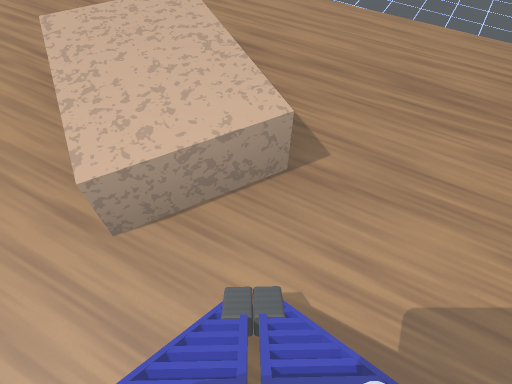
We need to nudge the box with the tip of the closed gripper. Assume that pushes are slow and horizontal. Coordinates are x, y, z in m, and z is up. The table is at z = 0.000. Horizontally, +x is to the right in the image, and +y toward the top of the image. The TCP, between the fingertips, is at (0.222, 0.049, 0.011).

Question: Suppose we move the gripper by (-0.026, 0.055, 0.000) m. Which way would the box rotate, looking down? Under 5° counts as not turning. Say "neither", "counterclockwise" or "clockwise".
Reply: neither
